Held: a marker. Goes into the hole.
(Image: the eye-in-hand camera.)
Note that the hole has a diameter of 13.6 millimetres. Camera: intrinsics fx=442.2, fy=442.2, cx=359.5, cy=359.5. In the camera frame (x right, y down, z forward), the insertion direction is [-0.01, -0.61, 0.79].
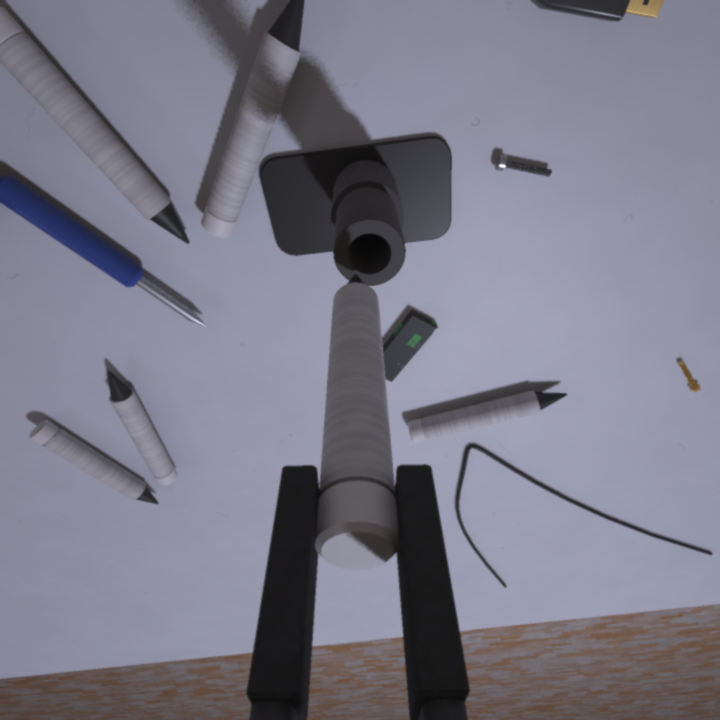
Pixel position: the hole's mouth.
x=369, y=254
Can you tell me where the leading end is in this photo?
x=355, y=275
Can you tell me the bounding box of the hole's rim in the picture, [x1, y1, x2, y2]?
[347, 233, 391, 274]
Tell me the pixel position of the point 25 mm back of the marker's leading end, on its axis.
x=356, y=319
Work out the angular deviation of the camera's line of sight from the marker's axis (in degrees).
27
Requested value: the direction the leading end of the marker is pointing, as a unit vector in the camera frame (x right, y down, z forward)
[-0.01, -0.61, 0.79]
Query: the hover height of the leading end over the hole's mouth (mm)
2
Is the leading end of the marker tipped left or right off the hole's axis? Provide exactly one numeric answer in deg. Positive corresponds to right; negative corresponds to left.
0
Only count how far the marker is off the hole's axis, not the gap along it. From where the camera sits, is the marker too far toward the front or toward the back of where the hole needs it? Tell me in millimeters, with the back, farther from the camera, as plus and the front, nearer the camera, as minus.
+6 mm
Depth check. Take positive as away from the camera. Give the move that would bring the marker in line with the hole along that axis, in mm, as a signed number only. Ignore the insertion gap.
-6
